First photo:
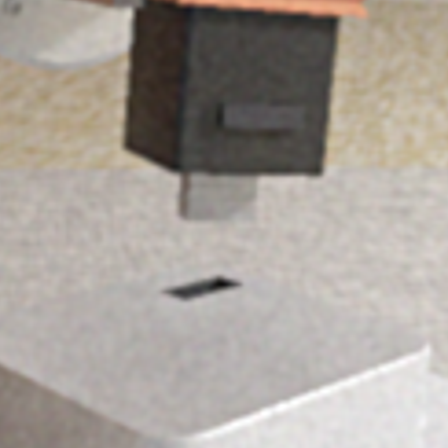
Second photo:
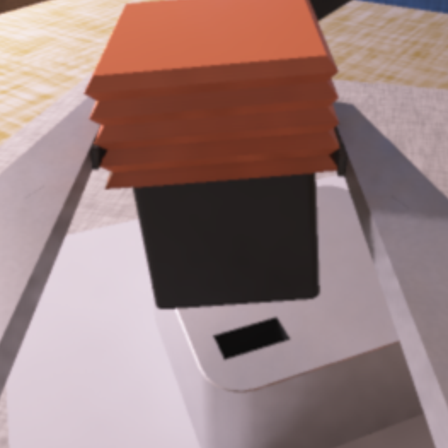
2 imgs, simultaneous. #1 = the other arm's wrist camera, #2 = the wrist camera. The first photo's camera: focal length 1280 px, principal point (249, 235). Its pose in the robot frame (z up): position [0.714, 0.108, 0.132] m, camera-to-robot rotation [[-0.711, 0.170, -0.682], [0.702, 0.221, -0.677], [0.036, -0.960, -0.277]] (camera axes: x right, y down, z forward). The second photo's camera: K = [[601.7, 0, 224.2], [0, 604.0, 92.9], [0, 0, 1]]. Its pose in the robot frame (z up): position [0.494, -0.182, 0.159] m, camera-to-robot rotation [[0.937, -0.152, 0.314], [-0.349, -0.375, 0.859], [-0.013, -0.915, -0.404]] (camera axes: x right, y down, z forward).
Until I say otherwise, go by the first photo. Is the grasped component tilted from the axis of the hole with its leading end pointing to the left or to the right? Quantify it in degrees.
3 deg left

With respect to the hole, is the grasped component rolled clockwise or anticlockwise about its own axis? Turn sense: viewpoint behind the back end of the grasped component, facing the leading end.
Clockwise

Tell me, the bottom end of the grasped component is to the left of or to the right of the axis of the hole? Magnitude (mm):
2.4 mm right

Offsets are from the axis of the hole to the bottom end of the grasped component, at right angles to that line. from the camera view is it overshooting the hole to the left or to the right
to the right

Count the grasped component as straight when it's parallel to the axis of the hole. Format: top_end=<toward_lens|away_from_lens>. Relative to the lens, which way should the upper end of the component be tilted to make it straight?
top_end=toward_lens

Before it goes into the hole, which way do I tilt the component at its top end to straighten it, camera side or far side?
Camera side
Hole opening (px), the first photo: (202, 287)
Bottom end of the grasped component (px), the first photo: (215, 219)
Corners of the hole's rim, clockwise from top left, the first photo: (159, 291), (219, 275), (244, 284), (184, 301)
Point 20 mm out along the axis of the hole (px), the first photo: (204, 196)
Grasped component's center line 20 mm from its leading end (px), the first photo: (223, 125)
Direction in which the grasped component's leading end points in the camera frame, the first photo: [-0.09, 0.97, 0.20]
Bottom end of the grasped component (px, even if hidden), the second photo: (240, 291)
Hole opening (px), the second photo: (251, 337)
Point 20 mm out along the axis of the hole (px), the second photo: (252, 272)
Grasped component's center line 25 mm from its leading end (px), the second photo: (230, 204)
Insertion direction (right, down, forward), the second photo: [0.01, 0.91, 0.40]
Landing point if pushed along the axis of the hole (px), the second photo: (240, 339)
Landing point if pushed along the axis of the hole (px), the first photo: (213, 286)

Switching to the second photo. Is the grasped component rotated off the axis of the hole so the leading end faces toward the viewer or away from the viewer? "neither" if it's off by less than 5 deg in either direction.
neither

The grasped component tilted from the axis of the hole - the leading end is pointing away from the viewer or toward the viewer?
Away
